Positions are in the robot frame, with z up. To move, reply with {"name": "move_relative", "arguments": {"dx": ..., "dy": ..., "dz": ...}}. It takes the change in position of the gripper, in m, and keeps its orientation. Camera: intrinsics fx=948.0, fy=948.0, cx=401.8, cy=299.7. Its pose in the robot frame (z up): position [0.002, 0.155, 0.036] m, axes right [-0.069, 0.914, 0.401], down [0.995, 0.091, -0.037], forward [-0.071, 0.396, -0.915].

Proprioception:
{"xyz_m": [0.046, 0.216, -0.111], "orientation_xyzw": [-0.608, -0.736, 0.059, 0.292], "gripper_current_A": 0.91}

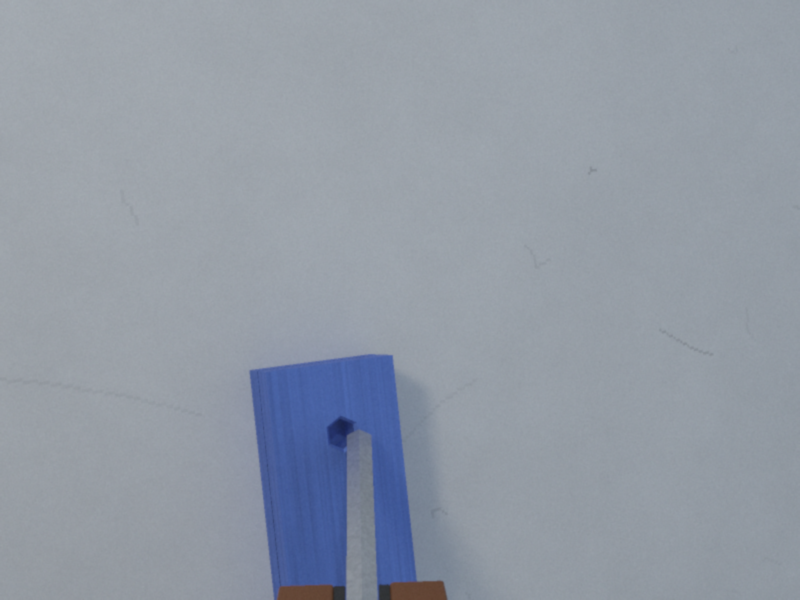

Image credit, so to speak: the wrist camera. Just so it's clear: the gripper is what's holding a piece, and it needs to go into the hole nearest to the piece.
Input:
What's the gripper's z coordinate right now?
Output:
-0.111 m
